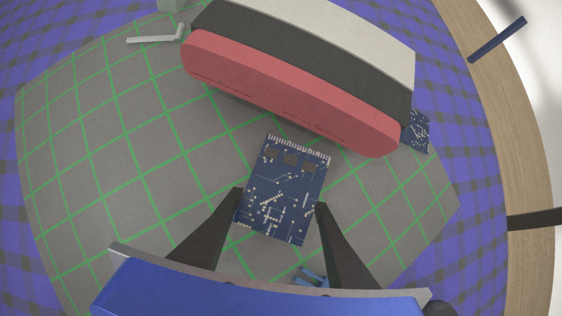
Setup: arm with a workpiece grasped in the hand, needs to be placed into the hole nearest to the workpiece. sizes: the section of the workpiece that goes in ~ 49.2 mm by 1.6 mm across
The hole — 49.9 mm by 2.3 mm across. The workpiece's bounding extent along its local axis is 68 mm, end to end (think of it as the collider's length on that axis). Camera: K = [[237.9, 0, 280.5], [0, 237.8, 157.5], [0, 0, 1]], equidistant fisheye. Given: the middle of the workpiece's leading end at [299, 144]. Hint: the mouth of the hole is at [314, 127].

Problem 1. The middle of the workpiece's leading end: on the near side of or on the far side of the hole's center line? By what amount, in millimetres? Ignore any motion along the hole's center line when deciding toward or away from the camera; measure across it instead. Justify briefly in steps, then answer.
Leading end at [299, 144], hole at [314, 127]
Gap along the axis ≈ 13.7 mm
Pushed straight in, it lands at [305, 129]
Its miss has a component of 5.2 px to the far side
Scale that way ≈ 0.64 px/mm
Offset = 5.2 / 0.64 = 8.1 mm
Final answer: 8.1 mm to the far side
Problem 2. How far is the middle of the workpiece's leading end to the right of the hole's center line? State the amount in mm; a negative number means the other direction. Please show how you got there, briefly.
Leading end at [299, 144], hole at [314, 127]
Gap along the axis ≈ 13.7 mm
Pushed straight in, it lands at [305, 129]
Its miss has a component of 7.6 px left
Scale that way ≈ 1.37 px/mm
Offset = 7.6 / 1.37 = 5.5 mm
Final answer: -5.5
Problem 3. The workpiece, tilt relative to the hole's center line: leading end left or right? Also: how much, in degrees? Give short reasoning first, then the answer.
Leading end at [299, 144]
50 mm back along its center line: [275, 210]
If it were straight, that would be at [274, 209]
The difference has a component of 1.7 px right
At about 1.5 px/mm, that's 1.7 / 1.5 = 1.1 mm
Its back end leans asin(1.1 / 50) = 1° that way, so its leading end points left
Final answer: 1° left
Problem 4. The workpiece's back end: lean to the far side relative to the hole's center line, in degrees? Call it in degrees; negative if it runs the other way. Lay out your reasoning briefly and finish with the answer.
If it were straight, the workpiece would be seen about 67° from end-on
It's seen about 68° from end-on
Its back end leans 68 - 67 = 1° to the far side, so its leading end points to the near side
Final answer: 1
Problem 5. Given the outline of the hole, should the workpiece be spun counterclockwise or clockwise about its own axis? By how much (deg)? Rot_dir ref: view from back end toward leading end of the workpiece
9° clockwise
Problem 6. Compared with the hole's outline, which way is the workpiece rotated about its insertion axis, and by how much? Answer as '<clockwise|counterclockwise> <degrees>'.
counterclockwise 9
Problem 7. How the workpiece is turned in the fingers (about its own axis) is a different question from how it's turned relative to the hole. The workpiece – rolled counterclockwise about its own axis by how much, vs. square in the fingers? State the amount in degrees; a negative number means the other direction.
1
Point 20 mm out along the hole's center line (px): [305, 151]
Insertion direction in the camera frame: [0.36, -0.88, 0.32]
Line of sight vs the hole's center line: 62°
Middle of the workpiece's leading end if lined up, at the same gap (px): [308, 143]
